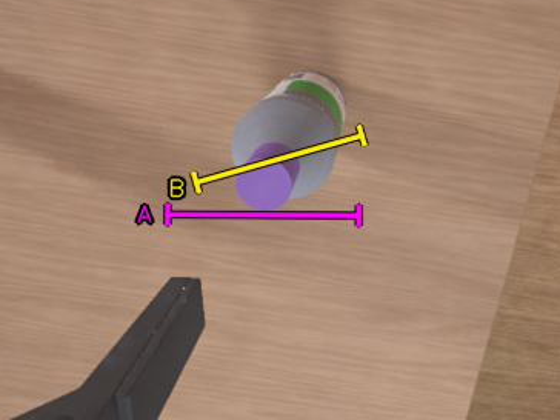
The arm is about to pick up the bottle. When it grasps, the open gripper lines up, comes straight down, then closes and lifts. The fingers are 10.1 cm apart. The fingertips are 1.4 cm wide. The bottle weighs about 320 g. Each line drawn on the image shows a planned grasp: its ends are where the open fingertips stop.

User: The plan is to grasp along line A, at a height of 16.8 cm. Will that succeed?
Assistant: No.
